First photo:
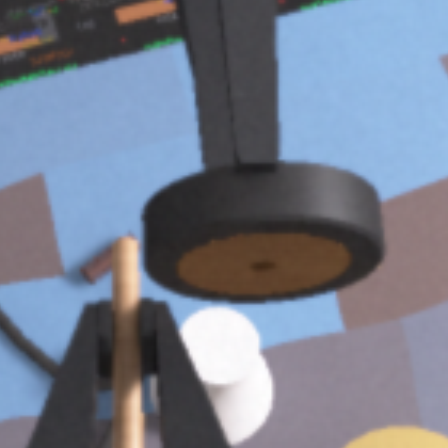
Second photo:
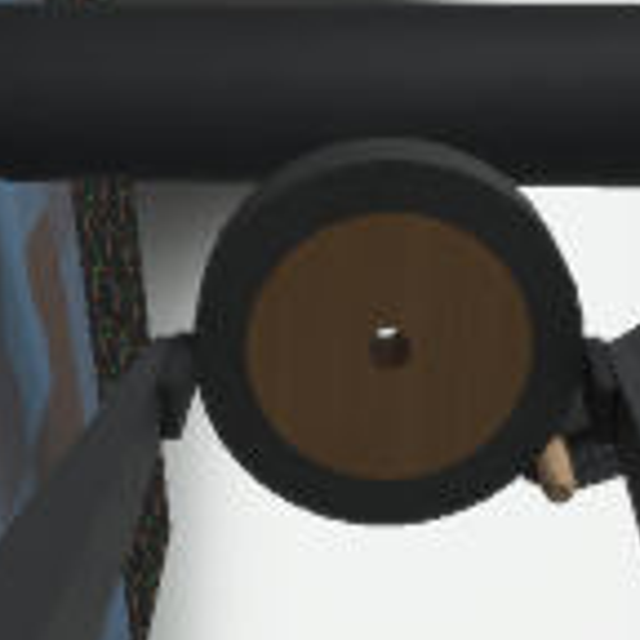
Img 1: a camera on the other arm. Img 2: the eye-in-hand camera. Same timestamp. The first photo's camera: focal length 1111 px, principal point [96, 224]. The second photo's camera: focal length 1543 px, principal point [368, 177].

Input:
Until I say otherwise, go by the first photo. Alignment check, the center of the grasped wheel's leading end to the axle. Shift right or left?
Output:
Left

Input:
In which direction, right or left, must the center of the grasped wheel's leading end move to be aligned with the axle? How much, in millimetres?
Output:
24.2 mm left

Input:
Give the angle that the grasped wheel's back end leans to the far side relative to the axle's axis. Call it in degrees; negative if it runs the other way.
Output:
-2

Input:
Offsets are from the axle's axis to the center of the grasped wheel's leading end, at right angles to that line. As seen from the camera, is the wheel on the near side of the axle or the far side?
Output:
far

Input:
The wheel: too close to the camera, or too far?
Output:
Too far

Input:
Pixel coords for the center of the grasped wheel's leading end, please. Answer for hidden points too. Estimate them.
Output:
[263, 266]

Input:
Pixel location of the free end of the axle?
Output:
[124, 239]

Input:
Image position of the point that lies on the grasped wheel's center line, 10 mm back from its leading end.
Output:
[259, 217]

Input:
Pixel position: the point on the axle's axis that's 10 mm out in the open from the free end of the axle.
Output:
[123, 186]

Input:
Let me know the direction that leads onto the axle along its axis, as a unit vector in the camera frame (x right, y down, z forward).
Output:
[0.00, 0.90, -0.43]

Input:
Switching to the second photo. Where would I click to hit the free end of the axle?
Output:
[560, 492]

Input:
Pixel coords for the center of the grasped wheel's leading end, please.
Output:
[384, 315]

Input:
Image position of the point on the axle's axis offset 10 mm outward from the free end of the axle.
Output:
[570, 530]

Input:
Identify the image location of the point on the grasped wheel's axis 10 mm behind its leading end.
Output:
[389, 346]

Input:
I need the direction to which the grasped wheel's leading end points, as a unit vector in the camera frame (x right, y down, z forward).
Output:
[-0.04, -0.27, 0.96]

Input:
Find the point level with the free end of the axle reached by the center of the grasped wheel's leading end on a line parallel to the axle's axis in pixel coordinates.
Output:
[383, 302]

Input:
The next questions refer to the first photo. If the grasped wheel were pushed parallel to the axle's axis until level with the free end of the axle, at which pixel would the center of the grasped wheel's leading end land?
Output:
[264, 288]
